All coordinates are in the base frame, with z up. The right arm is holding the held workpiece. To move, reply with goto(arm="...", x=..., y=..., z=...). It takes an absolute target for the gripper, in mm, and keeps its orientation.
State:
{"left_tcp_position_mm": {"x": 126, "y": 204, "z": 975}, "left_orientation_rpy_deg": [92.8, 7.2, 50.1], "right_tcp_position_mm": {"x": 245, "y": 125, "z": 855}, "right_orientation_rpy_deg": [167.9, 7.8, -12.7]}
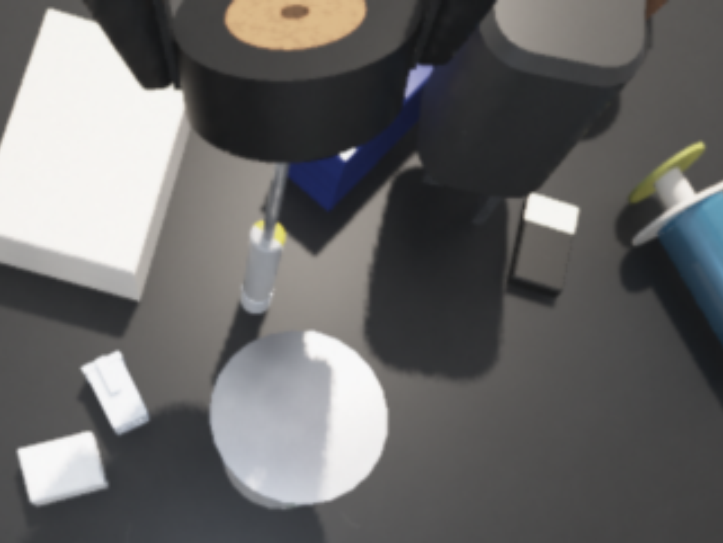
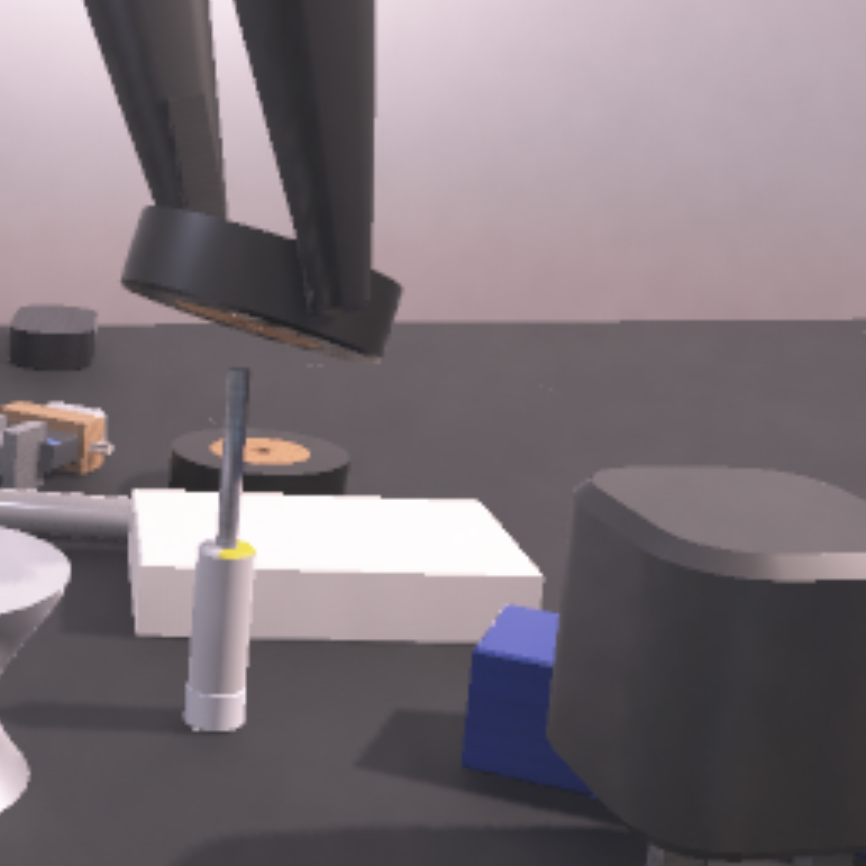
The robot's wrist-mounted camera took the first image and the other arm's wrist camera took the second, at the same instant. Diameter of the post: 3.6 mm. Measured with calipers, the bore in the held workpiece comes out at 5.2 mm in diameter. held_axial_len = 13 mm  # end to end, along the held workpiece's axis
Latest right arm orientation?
[167.9, 7.8, -12.7]
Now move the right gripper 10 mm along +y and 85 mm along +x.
goto(arm="right", x=330, y=135, z=855)
